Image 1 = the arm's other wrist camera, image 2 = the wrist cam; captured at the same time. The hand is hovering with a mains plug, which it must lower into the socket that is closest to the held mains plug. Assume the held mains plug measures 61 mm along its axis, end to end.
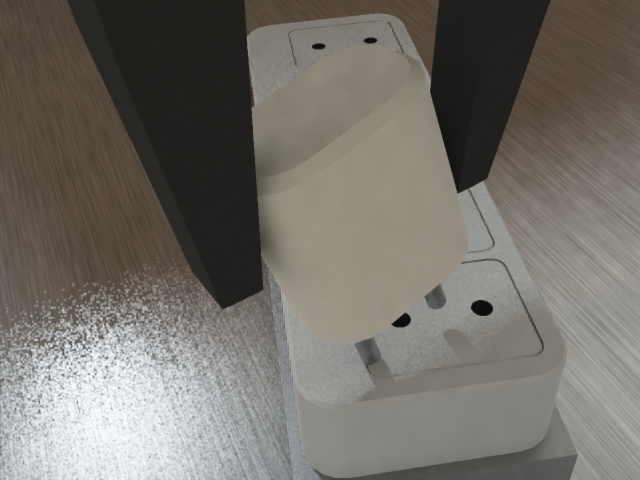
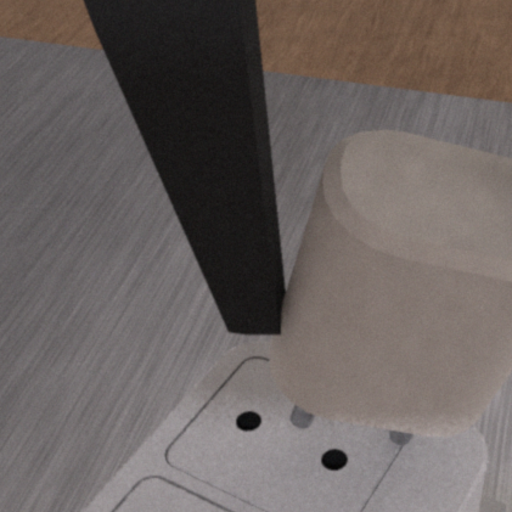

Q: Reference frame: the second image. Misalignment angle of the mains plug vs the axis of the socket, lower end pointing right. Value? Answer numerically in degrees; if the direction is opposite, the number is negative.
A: -14
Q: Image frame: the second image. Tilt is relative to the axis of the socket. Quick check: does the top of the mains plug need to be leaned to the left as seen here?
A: Yes.
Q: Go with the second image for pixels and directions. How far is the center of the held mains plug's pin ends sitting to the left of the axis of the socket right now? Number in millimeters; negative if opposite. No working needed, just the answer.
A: -11.3
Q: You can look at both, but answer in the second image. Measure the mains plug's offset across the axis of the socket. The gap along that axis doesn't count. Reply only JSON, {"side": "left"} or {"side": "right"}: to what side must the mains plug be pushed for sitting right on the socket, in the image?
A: {"side": "left"}
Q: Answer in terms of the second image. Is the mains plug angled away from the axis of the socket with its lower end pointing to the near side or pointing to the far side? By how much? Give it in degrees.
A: 8° to the far side
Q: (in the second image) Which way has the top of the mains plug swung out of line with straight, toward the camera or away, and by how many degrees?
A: Toward the camera, 8°
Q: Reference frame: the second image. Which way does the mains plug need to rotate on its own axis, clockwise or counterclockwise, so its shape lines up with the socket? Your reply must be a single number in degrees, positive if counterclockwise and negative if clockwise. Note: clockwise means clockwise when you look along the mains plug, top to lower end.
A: -27
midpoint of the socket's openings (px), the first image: x=441, y=313
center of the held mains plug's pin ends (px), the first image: x=404, y=329
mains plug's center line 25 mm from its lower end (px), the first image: x=373, y=254
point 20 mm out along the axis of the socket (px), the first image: x=446, y=248
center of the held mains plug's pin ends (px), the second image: x=350, y=428
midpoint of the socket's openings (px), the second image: x=290, y=440
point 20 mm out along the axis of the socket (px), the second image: x=284, y=369
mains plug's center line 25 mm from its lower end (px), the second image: x=388, y=351
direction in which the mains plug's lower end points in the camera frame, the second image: [-0.28, 0.59, 0.75]
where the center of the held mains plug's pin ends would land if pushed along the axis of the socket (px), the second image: x=350, y=438
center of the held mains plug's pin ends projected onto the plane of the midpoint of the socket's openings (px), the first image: x=404, y=338
